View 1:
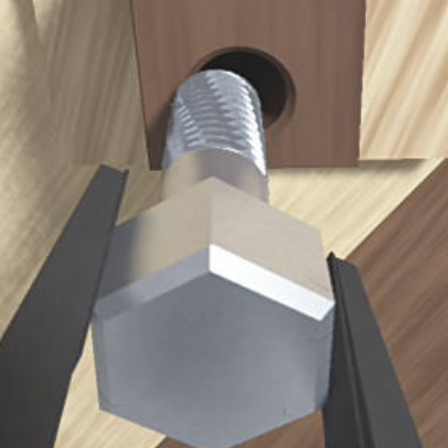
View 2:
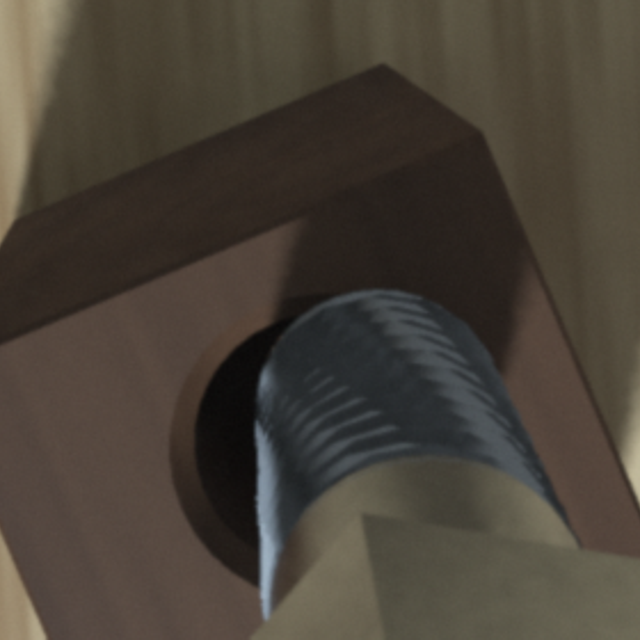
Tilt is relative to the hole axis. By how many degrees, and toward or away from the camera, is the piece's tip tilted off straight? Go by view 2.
4 degrees, toward the camera.
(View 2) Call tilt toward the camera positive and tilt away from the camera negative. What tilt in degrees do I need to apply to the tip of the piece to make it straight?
-4°
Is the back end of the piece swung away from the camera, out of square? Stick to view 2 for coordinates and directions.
Yes
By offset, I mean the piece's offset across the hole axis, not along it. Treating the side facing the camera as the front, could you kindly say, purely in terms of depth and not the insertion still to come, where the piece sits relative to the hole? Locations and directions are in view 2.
In front of it
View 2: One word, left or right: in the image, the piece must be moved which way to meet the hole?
left
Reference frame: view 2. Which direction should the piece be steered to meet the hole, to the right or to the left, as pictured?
It should be steered to the left.
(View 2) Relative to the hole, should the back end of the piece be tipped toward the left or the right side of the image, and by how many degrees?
Toward the right side, 2 degrees
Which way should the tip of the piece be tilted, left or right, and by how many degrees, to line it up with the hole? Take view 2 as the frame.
Left, 2 degrees
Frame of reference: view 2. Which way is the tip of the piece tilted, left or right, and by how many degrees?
Right, 2 degrees
